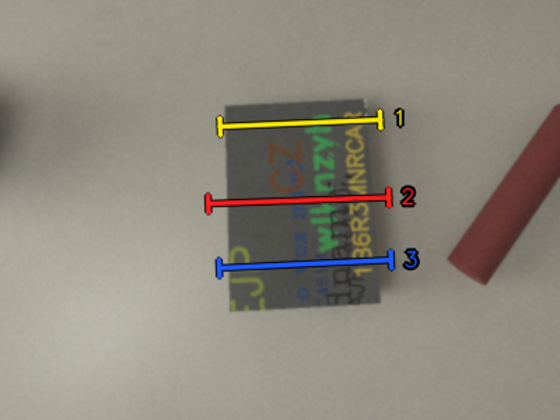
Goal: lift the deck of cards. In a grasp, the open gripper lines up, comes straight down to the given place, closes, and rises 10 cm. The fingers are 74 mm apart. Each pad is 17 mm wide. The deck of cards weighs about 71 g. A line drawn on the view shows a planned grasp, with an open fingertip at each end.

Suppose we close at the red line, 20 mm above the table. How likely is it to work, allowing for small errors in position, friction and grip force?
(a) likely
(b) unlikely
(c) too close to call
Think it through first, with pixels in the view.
Open fingertips: (208, 203) and (388, 197)
Way in: clear.
Between the pads: nothing. They close 3 mm short of it.
Answer: b
